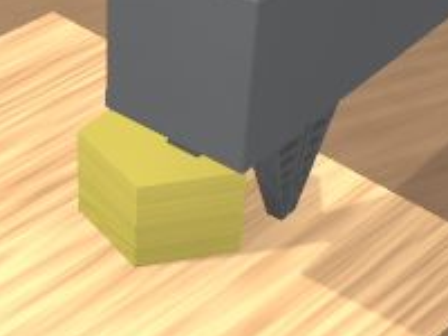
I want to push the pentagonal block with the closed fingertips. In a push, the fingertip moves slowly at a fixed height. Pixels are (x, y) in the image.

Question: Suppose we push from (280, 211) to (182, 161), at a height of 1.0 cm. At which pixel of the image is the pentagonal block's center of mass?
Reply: (168, 175)

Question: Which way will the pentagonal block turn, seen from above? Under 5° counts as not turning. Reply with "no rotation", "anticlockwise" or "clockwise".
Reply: anticlockwise
